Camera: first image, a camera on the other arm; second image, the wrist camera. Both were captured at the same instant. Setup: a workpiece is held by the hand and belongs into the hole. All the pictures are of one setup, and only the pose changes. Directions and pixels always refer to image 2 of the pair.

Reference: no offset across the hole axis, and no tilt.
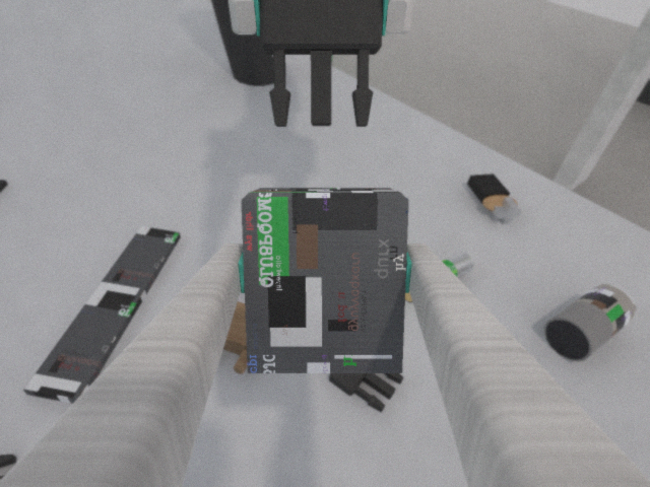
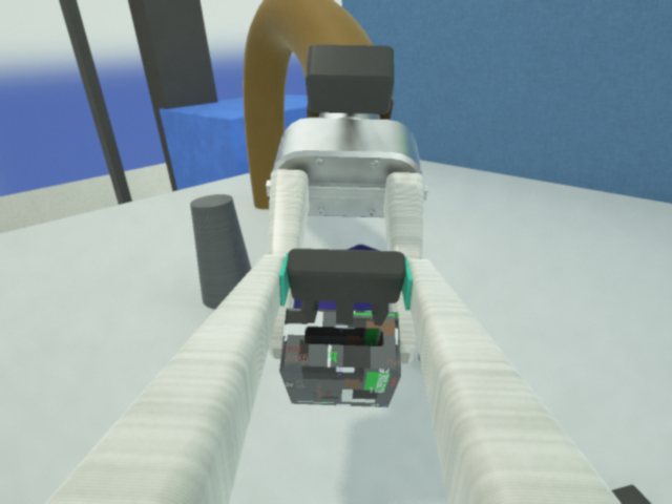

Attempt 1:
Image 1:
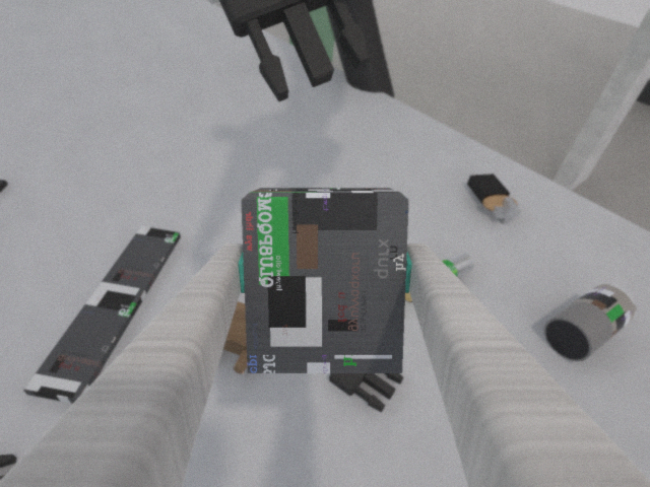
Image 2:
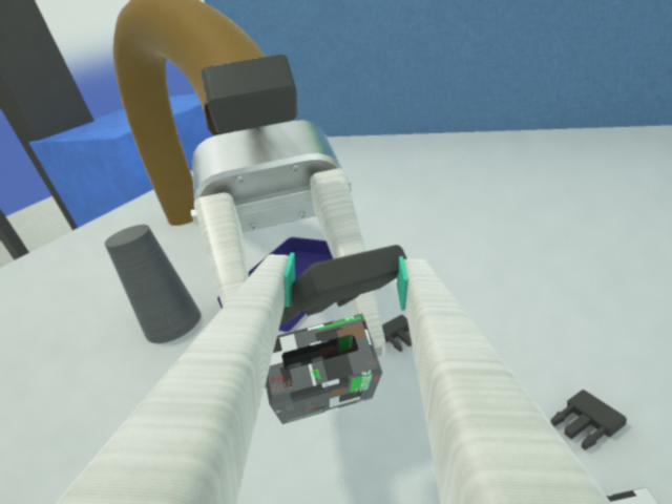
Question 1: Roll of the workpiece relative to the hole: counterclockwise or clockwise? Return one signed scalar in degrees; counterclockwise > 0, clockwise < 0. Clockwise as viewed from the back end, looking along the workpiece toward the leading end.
9.1
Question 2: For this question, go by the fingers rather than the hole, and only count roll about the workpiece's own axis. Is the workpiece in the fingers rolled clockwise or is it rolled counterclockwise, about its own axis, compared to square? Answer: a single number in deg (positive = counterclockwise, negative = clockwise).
26.3
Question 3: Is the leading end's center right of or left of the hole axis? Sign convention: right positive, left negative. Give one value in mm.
-1.9
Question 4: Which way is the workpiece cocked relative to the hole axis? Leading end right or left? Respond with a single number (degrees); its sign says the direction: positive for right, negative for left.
-25.5
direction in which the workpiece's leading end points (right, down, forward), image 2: [-0.45, 0.40, 0.80]
